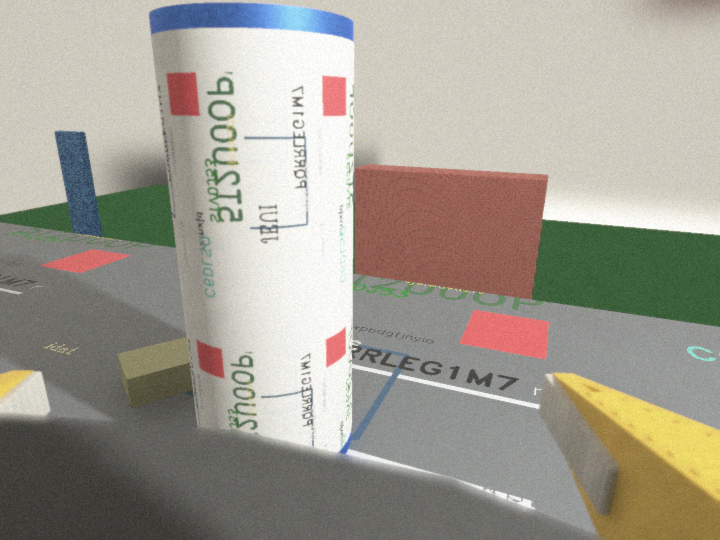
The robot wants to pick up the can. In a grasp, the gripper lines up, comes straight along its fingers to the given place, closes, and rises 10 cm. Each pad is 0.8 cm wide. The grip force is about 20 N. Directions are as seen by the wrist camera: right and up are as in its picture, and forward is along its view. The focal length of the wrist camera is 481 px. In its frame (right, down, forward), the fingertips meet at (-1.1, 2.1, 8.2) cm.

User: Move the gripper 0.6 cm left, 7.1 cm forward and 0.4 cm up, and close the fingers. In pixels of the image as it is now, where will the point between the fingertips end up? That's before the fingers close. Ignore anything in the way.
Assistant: (304, 321)

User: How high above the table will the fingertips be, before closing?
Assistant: 4.8 cm

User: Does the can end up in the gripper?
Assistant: Yes
